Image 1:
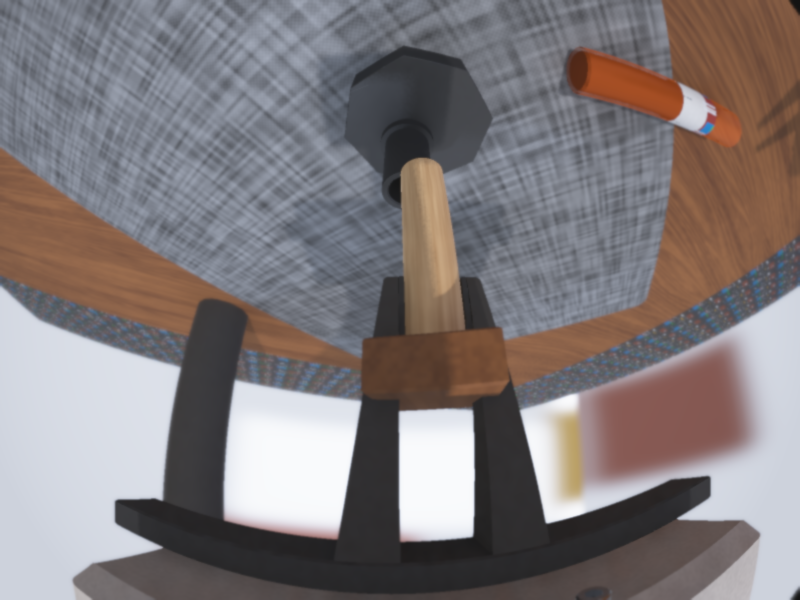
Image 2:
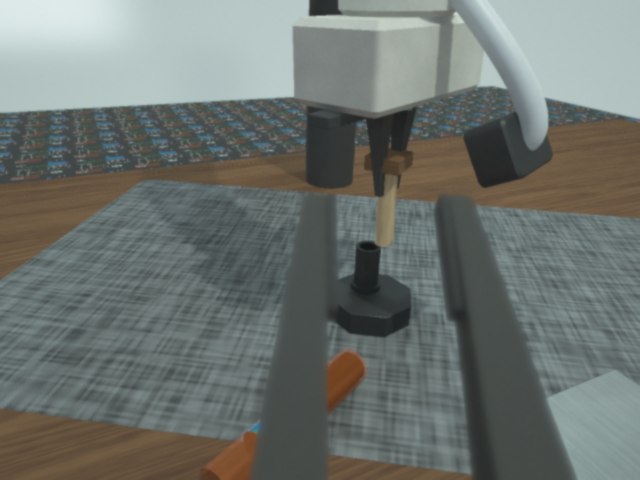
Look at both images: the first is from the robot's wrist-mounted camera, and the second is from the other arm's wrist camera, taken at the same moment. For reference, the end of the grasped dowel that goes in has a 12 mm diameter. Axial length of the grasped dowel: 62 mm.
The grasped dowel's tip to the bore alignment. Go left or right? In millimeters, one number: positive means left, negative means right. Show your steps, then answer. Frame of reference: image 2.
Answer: Tip at (384, 242), bore at (368, 246)
Gap along the axis ≈ 9.1 mm
Pushed straight in, it lands at (382, 254)
Its miss has a component of 14.9 px right
Scale that way ≈ 1.46 px/mm
Offset = 14.9 / 1.46 = 10.2 mm
Answer: +10.2
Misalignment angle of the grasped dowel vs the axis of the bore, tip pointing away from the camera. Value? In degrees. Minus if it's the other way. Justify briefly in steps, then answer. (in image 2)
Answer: Tip at (384, 242)
50 mm back along its center line: (388, 171)
If it were straight, that would be at (390, 171)
The difference has a component of 0.4 px toward the camera
At about 0.5 px/mm, that's 0.4 / 0.5 = 0.8 mm
Its back end leans asin(0.8 / 50) = 1° that way, so its tip points away from the camera
Answer: +1
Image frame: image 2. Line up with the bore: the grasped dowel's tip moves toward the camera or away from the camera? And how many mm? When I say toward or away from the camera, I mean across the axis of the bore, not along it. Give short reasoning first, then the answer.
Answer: Image 2: tip at (384, 242), bore at (368, 246)
Image 1: tip at (421, 174), bore at (407, 191)
Let g be the gap along the axis, d the offset away from image 2's camera, and s the offset to the right in image 2
s ≈ 10.2 mm
In image 2 it looks 3.0 mm out along the axis: 0.89 g + 0.45 d - 0.01 s = 3.0
In image 1 it looks 4.1 mm across the axis (right is positive): -0.85 d - 0.53 s = 4.1
Solving: g = 9.1 mm, d = -11.2 mm
Answer: 11.2 mm away
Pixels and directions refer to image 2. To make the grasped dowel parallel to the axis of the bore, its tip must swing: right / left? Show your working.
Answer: Tip at (384, 242)
50 mm back along its center line: (388, 171)
If it were straight, that would be at (390, 171)
The difference has a component of 2.6 px left
At about 1.61 px/mm, that's 2.6 / 1.61 = 1.6 mm
Its back end leans asin(1.6 / 50) = 2° that way, so its tip points right
Answer: left
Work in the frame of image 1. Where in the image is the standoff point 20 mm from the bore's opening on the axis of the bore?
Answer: (407, 235)
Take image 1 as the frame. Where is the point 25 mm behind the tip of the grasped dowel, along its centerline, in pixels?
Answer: (428, 241)
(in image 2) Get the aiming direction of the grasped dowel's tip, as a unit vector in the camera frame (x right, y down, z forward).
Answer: [0.00, 0.90, 0.44]
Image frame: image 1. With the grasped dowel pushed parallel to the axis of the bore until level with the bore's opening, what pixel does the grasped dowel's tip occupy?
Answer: (420, 157)
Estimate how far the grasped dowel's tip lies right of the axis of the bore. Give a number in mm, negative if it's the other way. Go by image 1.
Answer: +4.6
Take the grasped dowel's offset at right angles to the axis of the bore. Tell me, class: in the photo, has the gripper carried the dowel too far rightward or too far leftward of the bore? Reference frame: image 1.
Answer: It has carried it too far rightward.
